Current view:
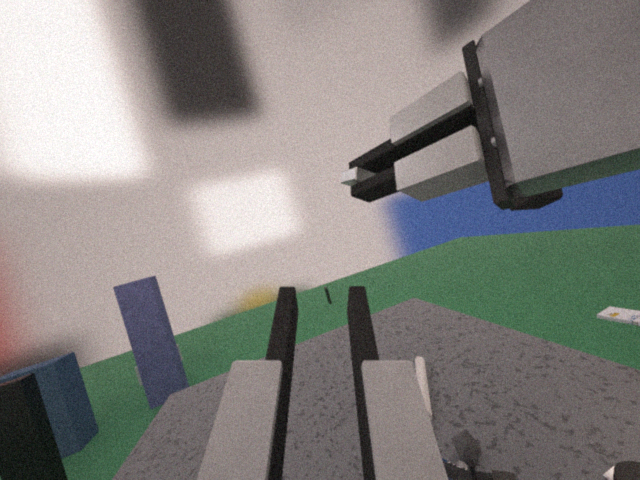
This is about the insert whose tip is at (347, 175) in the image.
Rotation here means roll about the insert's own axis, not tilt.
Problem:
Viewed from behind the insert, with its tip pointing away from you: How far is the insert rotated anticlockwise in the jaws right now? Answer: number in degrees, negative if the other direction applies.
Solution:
10
